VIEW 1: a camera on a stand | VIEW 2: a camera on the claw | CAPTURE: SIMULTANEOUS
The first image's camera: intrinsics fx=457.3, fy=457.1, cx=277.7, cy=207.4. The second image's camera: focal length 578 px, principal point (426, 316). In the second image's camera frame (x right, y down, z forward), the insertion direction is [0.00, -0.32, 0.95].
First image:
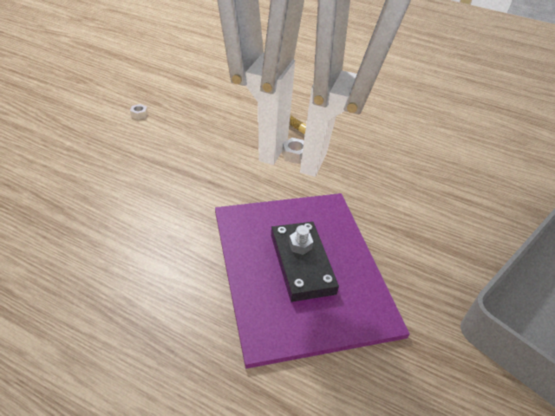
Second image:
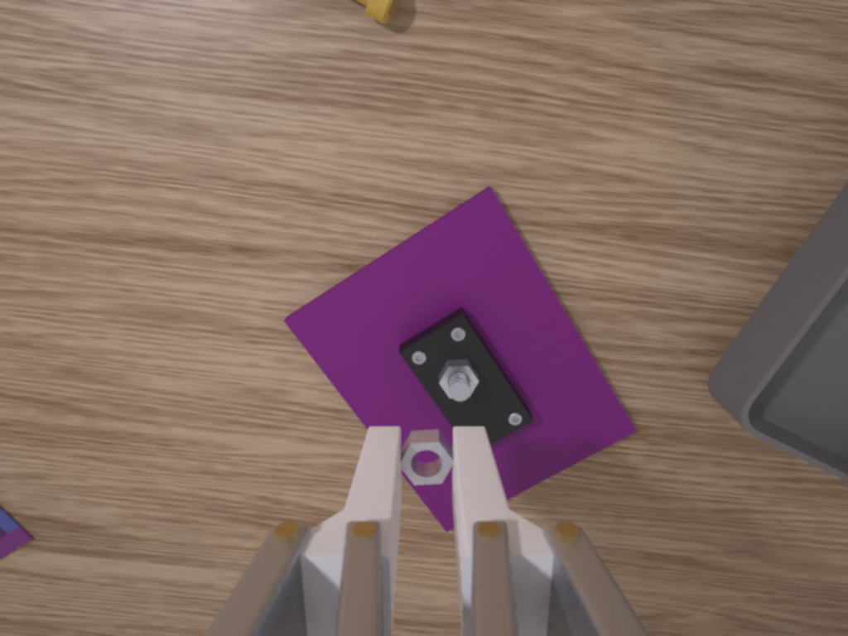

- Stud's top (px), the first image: (302, 229)
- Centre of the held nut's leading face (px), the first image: (294, 155)
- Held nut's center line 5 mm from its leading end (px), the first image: (295, 148)
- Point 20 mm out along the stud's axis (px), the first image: (306, 205)
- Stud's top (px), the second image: (460, 392)
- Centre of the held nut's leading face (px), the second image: (426, 449)
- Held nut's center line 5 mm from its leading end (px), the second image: (426, 460)
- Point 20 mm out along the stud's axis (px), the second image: (463, 419)
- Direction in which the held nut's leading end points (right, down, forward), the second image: [0.00, -0.32, 0.95]
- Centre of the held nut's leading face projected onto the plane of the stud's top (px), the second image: (426, 376)
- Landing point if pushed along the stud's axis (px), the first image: (287, 217)
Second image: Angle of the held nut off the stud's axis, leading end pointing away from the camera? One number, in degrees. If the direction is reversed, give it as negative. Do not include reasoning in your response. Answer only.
0
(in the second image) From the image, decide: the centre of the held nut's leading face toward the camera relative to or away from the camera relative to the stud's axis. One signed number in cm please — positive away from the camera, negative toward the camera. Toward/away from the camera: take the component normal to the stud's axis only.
-0.67
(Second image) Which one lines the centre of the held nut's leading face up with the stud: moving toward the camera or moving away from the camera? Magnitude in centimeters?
Away, 0.67 cm
